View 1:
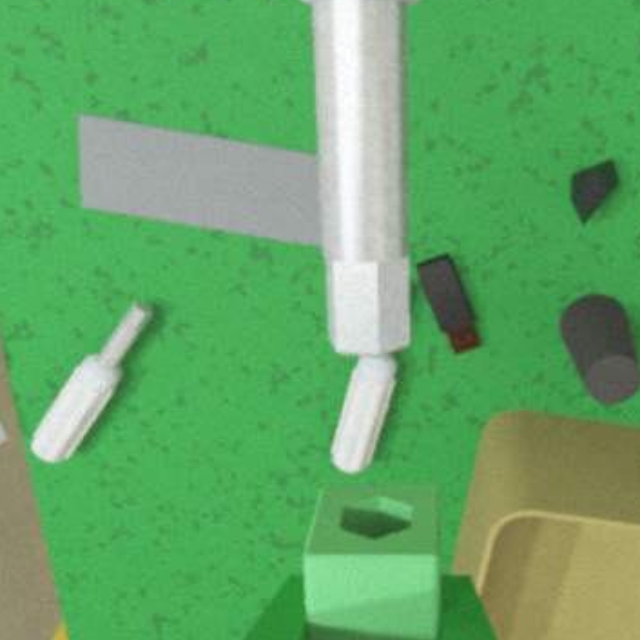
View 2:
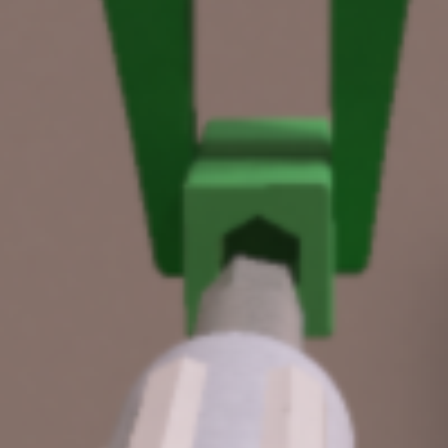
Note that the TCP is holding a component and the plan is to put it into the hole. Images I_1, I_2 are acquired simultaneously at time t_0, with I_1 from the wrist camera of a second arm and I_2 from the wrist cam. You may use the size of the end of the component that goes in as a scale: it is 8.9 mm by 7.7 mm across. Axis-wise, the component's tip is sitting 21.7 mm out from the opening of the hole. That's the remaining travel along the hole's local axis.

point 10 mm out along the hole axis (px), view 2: [254, 287]
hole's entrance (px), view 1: [376, 517]
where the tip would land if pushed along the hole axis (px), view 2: [260, 243]
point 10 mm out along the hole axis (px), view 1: [374, 439]
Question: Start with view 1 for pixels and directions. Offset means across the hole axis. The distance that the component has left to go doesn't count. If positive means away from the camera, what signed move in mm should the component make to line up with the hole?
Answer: +1.8 mm
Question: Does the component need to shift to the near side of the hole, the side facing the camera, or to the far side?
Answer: far
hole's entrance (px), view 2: [258, 261]
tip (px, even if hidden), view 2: [252, 302]
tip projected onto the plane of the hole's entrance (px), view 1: [373, 525]
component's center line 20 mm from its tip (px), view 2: [243, 373]
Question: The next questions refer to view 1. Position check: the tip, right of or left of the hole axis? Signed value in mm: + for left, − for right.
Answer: 0.4
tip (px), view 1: [368, 346]
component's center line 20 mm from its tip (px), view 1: [364, 154]
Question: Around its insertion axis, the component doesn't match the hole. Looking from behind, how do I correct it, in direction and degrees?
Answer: Clockwise by 17°
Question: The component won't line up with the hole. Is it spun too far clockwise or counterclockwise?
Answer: It's spun 17° too far counterclockwise.
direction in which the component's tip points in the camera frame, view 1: [0.00, 0.96, 0.29]
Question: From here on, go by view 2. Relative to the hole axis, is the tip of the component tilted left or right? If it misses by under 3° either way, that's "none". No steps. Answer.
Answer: none
